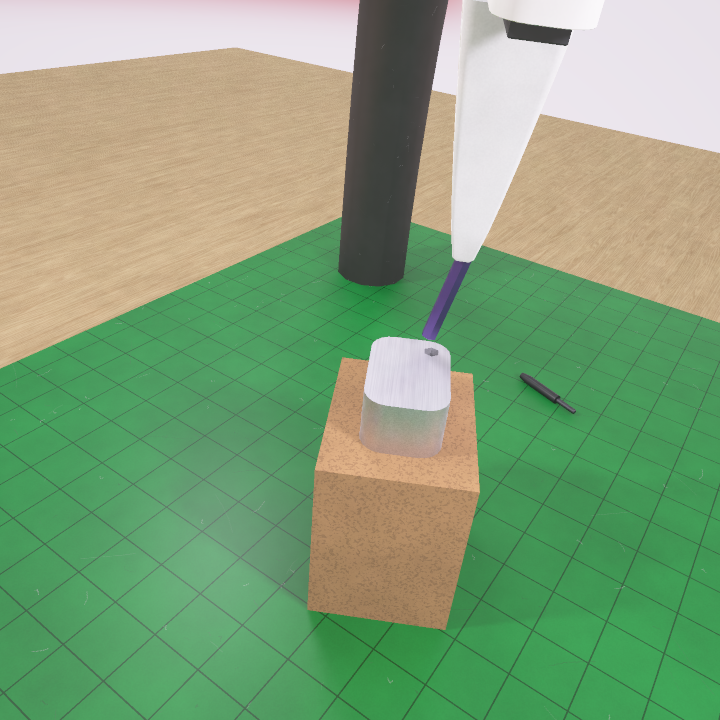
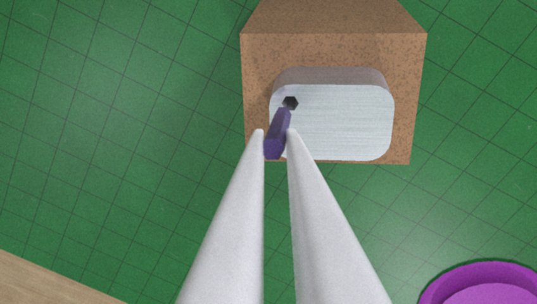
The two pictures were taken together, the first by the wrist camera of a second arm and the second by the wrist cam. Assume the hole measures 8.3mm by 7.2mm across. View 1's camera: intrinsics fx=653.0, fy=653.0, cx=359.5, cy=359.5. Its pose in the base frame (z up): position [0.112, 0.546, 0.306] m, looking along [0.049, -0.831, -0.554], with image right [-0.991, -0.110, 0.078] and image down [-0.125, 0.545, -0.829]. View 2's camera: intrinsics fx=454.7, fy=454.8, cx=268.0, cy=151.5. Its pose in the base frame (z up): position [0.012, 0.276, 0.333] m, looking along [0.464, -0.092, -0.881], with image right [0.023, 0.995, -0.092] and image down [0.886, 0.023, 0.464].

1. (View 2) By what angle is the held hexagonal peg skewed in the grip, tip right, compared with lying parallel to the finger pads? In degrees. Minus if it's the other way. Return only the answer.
5

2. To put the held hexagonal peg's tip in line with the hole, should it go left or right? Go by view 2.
right

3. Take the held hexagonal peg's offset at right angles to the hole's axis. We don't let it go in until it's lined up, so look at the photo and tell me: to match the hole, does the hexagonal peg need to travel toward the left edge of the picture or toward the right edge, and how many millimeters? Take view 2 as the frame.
Toward the right edge, 2.6 mm

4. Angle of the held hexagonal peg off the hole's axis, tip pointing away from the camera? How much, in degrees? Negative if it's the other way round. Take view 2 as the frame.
13

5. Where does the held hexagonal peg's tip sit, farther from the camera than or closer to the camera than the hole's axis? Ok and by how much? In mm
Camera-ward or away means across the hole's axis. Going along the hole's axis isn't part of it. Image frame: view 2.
farther, 3.0 mm

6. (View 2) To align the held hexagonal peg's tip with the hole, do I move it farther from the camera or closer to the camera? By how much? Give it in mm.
closer, 3.0 mm
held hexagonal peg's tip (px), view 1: (428, 335)
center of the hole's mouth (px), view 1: (431, 351)
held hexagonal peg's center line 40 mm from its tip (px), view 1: (459, 268)
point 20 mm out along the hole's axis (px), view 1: (437, 317)
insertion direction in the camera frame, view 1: [-0.08, 0.83, 0.55]
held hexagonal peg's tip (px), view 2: (283, 114)
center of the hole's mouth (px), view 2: (290, 103)
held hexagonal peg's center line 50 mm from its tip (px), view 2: (276, 137)
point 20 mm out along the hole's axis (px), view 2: (287, 120)
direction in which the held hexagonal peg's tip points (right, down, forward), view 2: [0.08, -0.25, 0.97]
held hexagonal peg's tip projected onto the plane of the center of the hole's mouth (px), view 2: (284, 108)
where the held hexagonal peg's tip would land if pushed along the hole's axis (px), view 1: (426, 348)

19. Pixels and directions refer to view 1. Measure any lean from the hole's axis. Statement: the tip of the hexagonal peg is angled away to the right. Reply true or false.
false

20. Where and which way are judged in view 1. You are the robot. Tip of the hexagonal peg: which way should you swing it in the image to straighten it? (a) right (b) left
a
